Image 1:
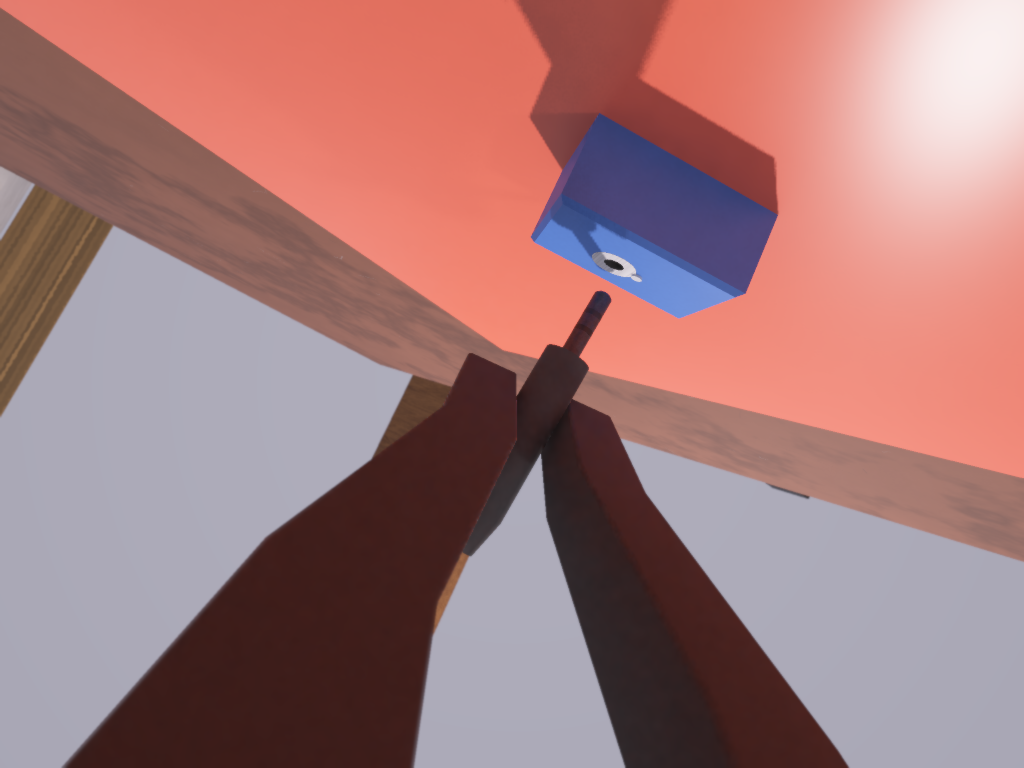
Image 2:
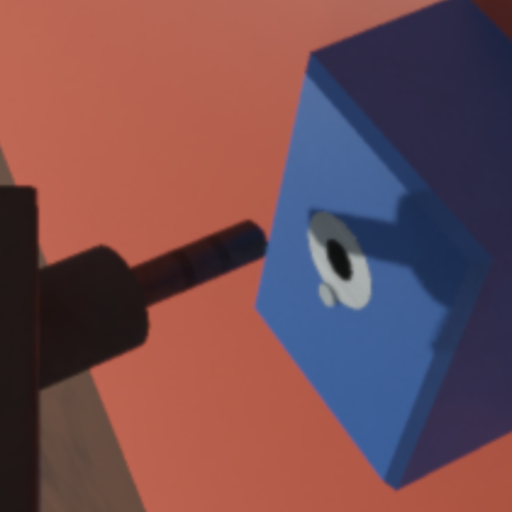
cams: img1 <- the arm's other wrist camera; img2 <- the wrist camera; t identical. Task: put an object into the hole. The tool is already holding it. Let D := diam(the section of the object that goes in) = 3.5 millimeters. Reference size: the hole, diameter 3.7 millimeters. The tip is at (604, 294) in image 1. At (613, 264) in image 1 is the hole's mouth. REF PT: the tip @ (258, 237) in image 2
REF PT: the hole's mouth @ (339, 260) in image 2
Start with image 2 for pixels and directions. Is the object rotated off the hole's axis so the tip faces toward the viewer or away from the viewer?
Away
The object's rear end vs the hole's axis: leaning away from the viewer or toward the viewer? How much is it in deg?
7° toward
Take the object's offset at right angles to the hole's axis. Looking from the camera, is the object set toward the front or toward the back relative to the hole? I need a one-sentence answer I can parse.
It is set toward the back.
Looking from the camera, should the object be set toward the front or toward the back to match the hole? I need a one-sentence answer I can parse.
It should be set toward the front.
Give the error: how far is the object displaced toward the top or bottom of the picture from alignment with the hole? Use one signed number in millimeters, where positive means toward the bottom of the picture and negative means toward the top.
-4 mm
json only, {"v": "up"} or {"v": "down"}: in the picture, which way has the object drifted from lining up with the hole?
{"v": "up"}
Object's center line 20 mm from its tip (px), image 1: (551, 385)
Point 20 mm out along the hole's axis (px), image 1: (567, 367)
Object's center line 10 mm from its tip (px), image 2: (159, 278)
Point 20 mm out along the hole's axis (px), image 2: (122, 356)
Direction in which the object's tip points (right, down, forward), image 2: [0.85, -0.32, 0.42]
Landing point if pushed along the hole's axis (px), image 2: (293, 222)
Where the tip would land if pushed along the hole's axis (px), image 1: (612, 277)
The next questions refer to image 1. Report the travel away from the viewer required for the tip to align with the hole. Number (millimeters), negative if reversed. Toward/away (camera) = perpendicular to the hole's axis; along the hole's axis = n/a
-6
